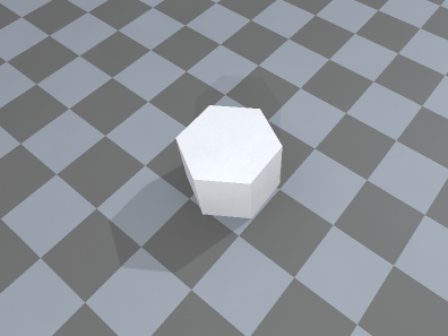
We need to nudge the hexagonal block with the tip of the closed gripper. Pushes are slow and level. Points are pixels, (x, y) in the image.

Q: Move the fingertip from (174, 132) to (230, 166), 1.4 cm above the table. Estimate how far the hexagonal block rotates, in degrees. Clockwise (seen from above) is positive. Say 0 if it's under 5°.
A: 0
